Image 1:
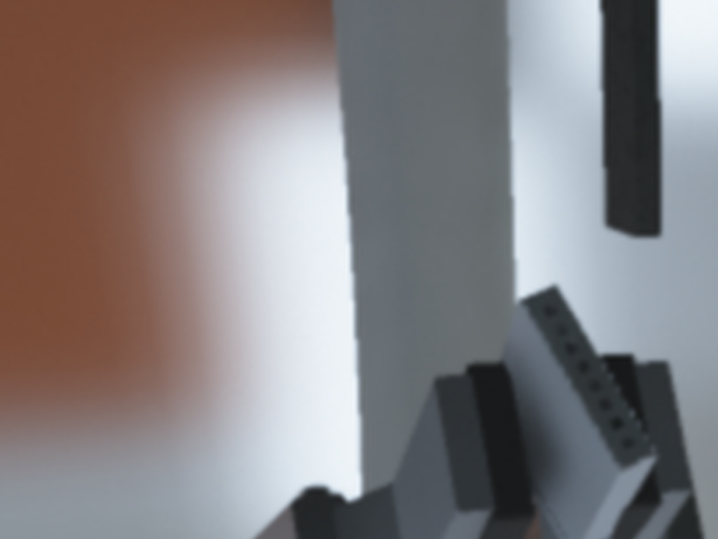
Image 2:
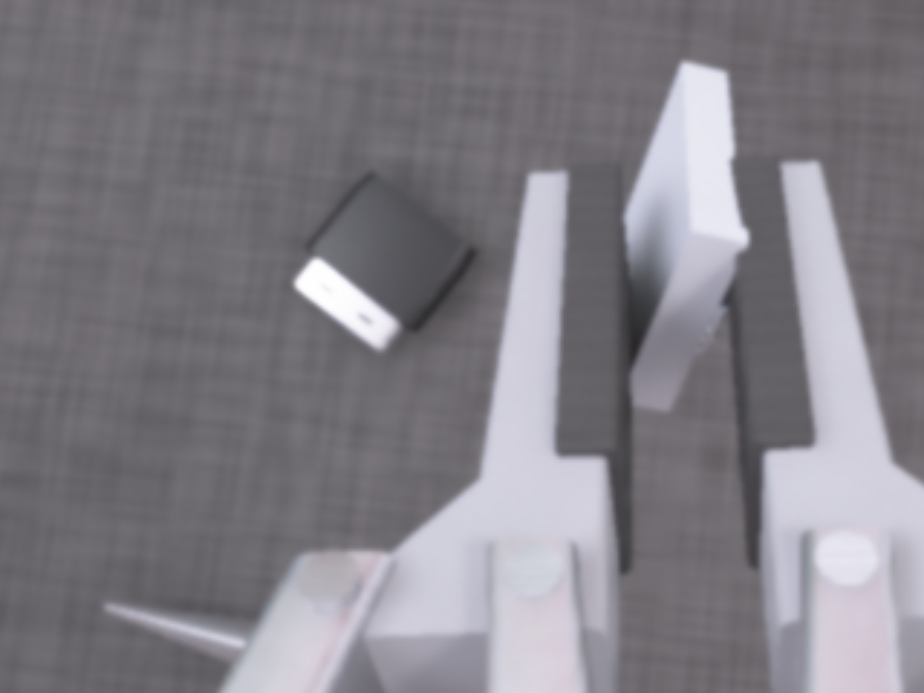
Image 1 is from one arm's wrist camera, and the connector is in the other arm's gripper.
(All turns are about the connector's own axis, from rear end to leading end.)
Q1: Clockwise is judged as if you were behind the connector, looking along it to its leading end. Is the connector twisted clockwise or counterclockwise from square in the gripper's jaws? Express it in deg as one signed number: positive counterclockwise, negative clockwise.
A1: -19.3

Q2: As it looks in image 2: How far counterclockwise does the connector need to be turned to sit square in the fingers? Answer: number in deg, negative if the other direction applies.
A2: 19.3

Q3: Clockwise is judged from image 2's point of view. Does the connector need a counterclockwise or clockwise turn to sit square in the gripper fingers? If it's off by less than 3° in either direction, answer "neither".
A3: Counterclockwise
